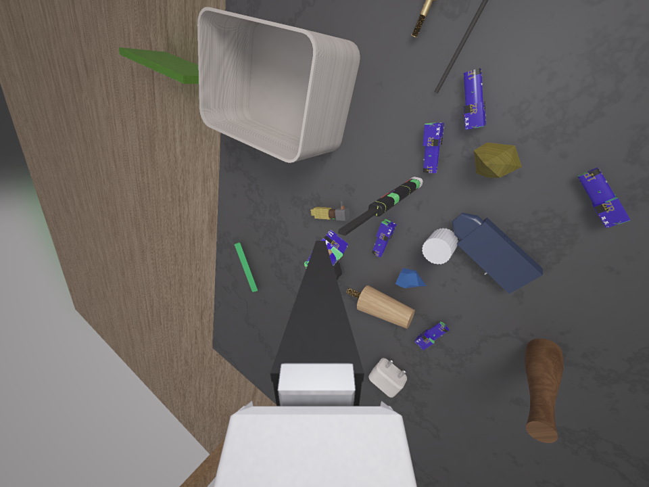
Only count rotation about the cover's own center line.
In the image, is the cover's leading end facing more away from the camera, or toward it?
Away

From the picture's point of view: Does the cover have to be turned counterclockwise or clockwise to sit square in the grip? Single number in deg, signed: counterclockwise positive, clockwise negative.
+34

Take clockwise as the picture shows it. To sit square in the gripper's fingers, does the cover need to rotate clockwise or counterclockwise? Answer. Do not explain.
Counterclockwise
